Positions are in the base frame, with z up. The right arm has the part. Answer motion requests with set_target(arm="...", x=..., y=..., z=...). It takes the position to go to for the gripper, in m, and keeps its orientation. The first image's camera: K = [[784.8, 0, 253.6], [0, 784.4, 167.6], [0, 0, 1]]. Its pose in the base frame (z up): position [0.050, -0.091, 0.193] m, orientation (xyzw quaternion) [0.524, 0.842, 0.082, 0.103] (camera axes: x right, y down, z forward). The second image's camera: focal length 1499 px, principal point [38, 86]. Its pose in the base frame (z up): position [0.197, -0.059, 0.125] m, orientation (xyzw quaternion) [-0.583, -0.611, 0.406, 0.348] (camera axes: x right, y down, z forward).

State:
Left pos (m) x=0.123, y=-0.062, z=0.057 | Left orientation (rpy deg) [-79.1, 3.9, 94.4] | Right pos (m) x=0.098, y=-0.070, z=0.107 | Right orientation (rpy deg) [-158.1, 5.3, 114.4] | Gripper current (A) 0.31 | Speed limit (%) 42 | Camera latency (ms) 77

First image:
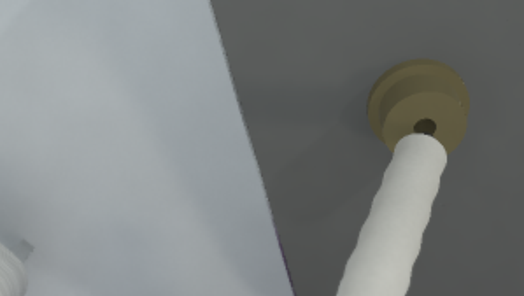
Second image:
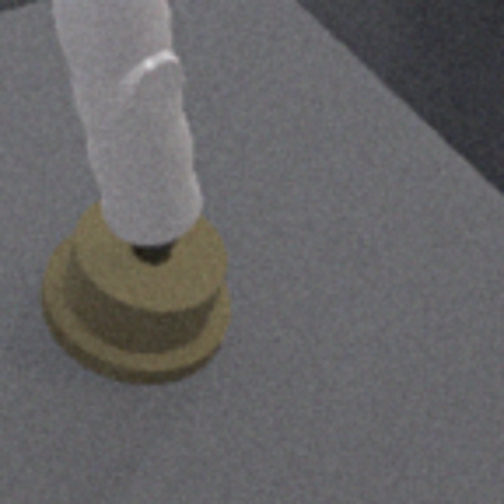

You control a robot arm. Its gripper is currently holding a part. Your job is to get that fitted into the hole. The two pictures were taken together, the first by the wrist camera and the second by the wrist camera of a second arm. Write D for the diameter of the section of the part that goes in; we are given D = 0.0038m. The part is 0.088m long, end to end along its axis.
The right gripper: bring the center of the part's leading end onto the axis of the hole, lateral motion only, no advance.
set_target(arm="right", x=0.097, y=-0.070, z=0.107)
